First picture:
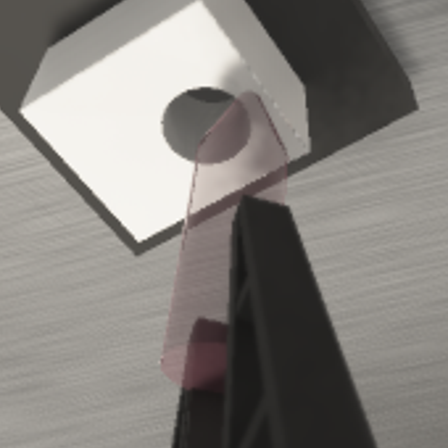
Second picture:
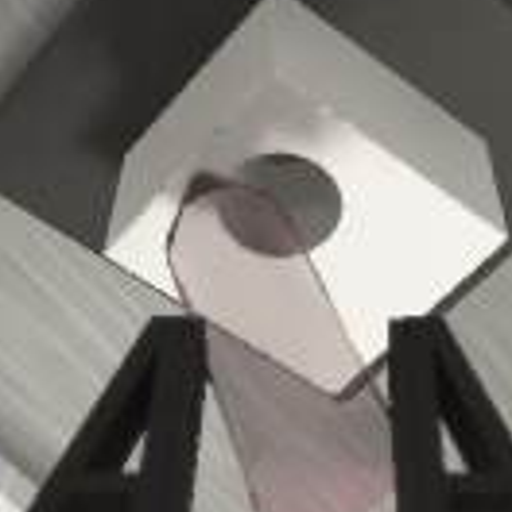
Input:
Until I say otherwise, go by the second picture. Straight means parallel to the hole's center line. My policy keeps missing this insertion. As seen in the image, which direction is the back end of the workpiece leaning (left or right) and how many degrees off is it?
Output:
Right, 16 degrees
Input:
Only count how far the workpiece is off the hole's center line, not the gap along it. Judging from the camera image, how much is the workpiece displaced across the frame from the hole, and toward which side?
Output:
12 mm toward the left
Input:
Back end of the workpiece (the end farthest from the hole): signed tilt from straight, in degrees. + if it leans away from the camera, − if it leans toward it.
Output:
-2°
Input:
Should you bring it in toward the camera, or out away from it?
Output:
Out away from it
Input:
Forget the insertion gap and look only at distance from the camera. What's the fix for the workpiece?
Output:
Move it away from the camera.
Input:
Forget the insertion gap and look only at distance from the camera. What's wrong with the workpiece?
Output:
Too close to the camera.
